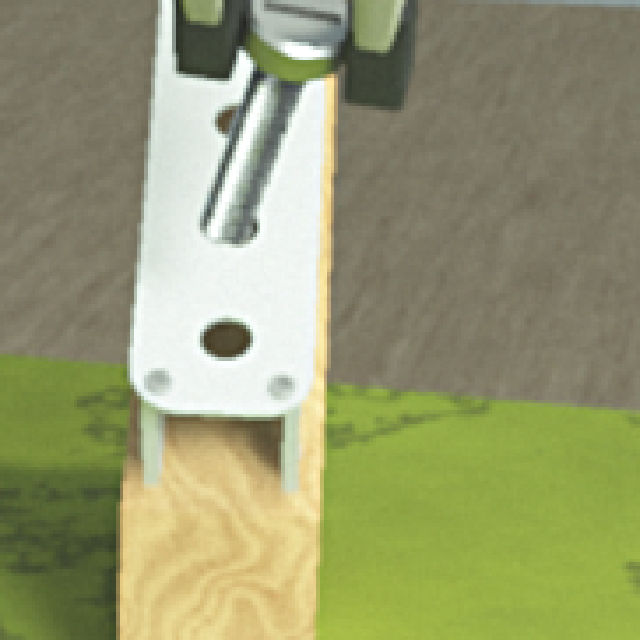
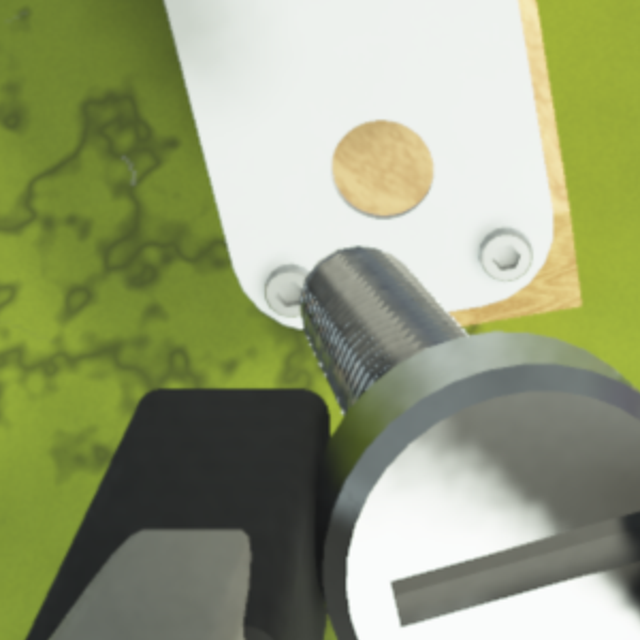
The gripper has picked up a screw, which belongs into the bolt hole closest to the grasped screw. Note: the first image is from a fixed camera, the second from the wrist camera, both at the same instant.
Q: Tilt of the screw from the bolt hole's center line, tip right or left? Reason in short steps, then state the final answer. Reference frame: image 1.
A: Tip at (224, 227)
50 mm back along its center line: (296, 28)
If it were straight, that would be at (222, 43)
The difference has a component of 74.4 px right
At about 6.06 px/mm, that's 74.4 / 6.06 = 12.3 mm
Its tail end leans asin(12.3 / 50) = 14° that way, so its tip points left
Final answer: Left

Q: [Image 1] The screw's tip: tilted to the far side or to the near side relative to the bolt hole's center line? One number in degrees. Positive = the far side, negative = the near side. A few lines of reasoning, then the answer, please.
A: If it were straight, the screw would be seen about 38° from end-on
It's seen about 44° from end-on
Its tail end leans 44 - 38 = 6° to the far side, so its tip points to the near side
Final answer: -6

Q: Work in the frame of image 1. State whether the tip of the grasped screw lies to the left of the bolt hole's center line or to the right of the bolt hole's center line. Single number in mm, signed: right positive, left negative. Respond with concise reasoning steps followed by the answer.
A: Tip at (224, 227), bolt hole at (226, 338)
Gap along the axis ≈ 35.2 mm
Pushed straight in, it lands at (225, 341)
Its miss has a component of 0.9 px left
Scale that way ≈ 5.29 px/mm
Offset = 0.9 / 5.29 = 0.2 mm
Final answer: -0.2

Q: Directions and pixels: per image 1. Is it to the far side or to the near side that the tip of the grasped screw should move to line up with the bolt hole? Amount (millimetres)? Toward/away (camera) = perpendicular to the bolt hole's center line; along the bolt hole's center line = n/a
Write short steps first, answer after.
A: Image 1: tip at (224, 227), bolt hole at (226, 338)
Image 2: tip at (358, 303), bolt hole at (382, 170)
Let g be the gap along the axis, d the offset away from image 1's camera, and s the offset to the right in image 1
s ≈ -0.2 mm
In image 1 it looks 19.8 mm out along the axis: 0.58 g + 0.82 d = 19.8
In image 2 it looks 10.9 mm out along the axis: 0.29 g - 0.87 d - 0.41 s = 10.9
Solving: g = 35.2 mm, d = -0.7 mm
Final answer: 0.7 mm to the far side
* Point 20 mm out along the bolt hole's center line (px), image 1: (225, 275)
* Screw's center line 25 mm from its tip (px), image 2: (415, 390)
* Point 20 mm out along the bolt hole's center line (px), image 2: (370, 233)
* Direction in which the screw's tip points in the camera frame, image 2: [-0.22, -0.25, 0.94]
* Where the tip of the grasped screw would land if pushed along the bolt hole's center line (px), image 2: (382, 176)

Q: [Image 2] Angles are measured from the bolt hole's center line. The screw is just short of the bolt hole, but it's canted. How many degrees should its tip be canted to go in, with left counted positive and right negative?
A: -11°

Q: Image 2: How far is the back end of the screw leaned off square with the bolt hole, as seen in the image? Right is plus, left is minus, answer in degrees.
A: 11°
